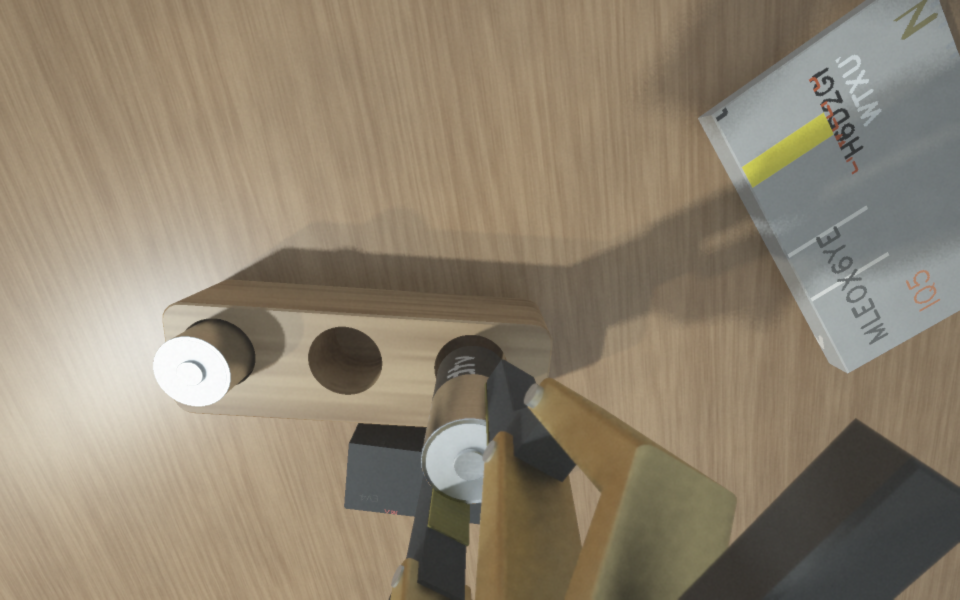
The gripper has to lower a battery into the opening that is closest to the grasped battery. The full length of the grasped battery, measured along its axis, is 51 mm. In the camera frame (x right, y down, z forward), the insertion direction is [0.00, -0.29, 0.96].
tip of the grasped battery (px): (472, 378)
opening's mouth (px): (471, 369)
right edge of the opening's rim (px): (507, 370)
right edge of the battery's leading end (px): (507, 379)
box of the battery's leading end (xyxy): [437, 345, 507, 409]
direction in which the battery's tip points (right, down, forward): [0.00, -0.29, 0.96]
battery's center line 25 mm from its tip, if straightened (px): (471, 413)
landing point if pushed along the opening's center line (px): (472, 370)
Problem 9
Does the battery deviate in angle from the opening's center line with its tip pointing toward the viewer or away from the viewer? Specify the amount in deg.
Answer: 0 degrees
